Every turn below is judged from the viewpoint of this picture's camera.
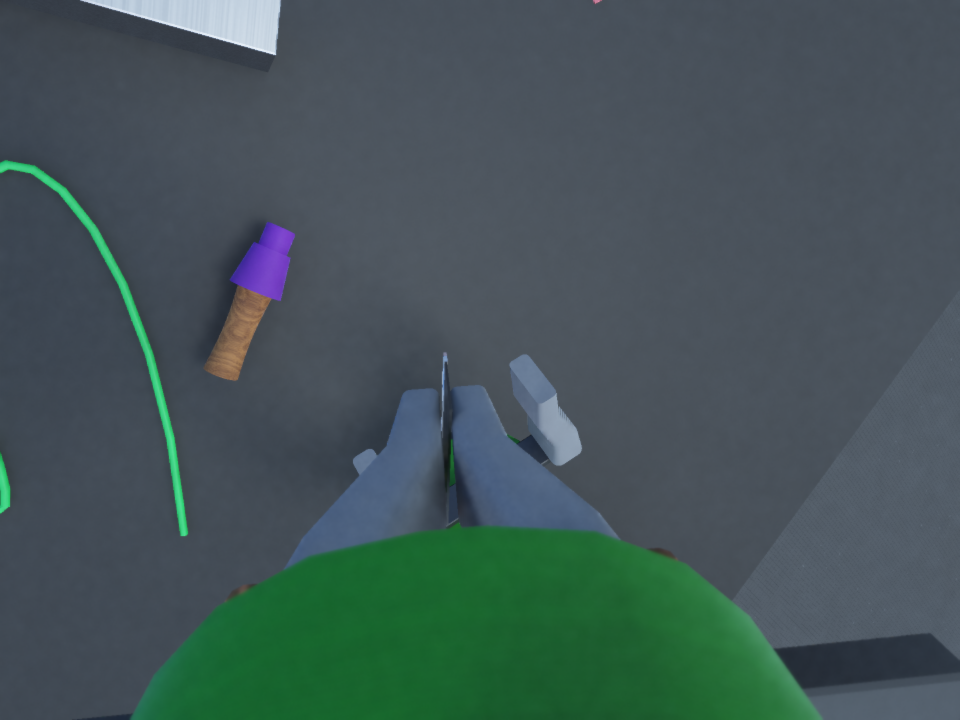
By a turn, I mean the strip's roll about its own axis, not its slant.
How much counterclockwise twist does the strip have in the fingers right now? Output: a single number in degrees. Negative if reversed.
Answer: -5
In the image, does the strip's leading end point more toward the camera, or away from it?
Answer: away
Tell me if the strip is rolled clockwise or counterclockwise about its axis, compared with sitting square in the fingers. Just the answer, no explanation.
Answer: clockwise
